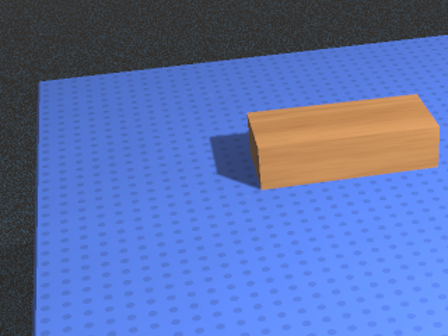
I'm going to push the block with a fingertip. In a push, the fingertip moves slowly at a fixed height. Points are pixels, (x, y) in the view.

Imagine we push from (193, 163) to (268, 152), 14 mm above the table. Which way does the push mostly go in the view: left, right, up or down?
right

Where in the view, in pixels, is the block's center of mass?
(342, 139)

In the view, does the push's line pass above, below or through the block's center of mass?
Through it

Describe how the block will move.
It slides along with almost no turn.
